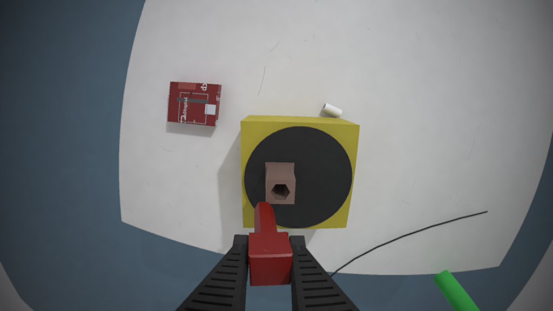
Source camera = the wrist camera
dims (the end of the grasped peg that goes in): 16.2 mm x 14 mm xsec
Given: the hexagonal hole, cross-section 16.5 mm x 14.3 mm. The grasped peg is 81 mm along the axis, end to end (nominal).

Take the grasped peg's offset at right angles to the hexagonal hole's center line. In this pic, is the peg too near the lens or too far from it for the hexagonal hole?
Too far
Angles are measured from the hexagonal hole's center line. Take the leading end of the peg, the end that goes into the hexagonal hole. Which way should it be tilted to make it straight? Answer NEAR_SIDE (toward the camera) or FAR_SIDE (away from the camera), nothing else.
NEAR_SIDE
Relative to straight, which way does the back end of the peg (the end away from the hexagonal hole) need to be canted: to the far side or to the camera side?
Far side
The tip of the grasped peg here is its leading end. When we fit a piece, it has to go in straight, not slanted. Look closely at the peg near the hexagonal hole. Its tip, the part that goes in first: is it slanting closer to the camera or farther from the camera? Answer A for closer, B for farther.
B
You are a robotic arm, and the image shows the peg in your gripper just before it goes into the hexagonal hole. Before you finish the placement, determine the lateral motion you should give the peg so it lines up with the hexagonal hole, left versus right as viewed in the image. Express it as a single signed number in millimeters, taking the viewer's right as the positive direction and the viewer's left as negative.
+13.5 mm
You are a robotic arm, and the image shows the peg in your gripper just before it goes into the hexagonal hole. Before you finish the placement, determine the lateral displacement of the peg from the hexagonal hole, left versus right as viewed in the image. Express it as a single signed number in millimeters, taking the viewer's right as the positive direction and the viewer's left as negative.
-13.5 mm
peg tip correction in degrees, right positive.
5
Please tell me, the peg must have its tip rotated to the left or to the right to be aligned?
To the right.
